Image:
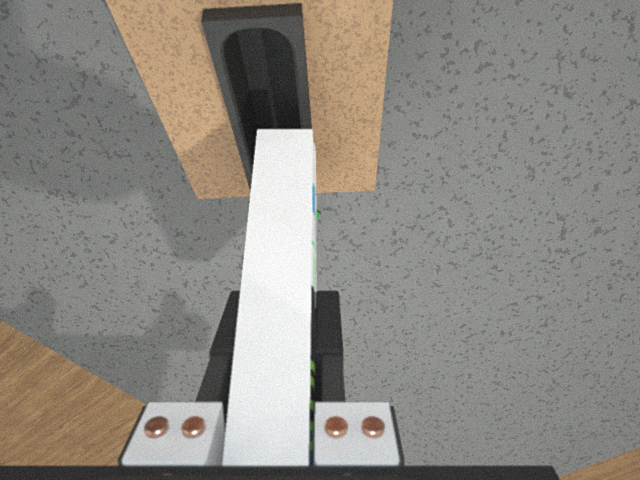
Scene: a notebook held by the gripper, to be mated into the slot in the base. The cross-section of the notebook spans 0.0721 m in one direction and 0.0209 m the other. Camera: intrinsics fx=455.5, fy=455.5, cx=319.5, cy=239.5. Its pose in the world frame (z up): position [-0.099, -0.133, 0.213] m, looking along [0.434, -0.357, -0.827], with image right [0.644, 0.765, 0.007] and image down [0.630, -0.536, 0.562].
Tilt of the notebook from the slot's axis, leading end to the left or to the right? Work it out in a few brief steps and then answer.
Leading end at [290, 195]
50 mm back along its center line: [285, 308]
If it were straight, that would be at [290, 309]
The difference has a component of 4.4 px to the left
At about 2.86 px/mm, that's 4.4 / 2.86 = 1.5 mm
Its rear end leans asin(1.5 / 50) = 2° that way, so its leading end points to the right
So: right

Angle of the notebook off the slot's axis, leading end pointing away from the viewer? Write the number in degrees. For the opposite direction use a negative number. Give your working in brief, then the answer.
Leading end at [290, 195]
50 mm back along its center line: [285, 308]
If it were straight, that would be at [290, 309]
The difference has a component of 1.4 px toward the viewer
At about 1.11 px/mm, that's 1.4 / 1.11 = 1.3 mm
Its rear end leans asin(1.3 / 50) = 1° that way, so its leading end points away from the viewer
So: 1

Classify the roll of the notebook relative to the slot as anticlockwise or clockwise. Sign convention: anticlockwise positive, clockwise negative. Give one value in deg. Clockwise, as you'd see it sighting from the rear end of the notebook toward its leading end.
-3

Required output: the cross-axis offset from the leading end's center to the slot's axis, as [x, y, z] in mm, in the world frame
[-23.7, 12.0, 12.1]

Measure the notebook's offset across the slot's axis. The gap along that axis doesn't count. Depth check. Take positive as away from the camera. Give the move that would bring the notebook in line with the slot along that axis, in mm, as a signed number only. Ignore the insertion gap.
-27.9

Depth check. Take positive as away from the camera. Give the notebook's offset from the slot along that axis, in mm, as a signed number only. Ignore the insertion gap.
+27.9

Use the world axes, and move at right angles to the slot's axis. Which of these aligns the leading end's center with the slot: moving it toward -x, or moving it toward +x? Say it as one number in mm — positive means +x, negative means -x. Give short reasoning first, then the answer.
Move to the right ≈ -8.5 mm, along [0.69, 0.72, -0.05]
Move away from the viewer ≈ -27.9 mm, along [0.64, -0.65, -0.42]
x: -8.5 × 0.69 + -27.9 × 0.64 = -23.7 mm
So: -23.7

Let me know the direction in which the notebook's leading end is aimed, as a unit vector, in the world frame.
[-0.30, 0.26, -0.92]

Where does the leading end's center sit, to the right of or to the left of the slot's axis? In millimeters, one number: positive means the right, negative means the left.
8.5

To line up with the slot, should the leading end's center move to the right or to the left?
left

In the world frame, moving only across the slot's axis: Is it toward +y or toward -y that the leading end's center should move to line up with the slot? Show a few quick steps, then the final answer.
Move to the right ≈ -8.5 mm, along [0.69, 0.72, -0.05]
Move away from the viewer ≈ -27.9 mm, along [0.64, -0.65, -0.42]
y: -8.5 × 0.72 + -27.9 × -0.65 = 12.0 mm
So: +y

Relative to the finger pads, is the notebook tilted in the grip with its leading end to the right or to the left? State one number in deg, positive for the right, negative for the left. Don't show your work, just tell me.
0

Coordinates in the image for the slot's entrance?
[270, 120]

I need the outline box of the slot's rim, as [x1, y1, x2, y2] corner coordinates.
[223, 30, 304, 182]

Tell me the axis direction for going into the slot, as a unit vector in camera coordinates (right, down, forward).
[-0.03, -0.86, 0.52]

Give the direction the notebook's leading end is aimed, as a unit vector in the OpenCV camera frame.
[0.00, -0.84, 0.54]

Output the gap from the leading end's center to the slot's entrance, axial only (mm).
13.0

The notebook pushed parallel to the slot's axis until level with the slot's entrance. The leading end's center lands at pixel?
[290, 170]

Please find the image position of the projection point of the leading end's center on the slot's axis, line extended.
[269, 147]
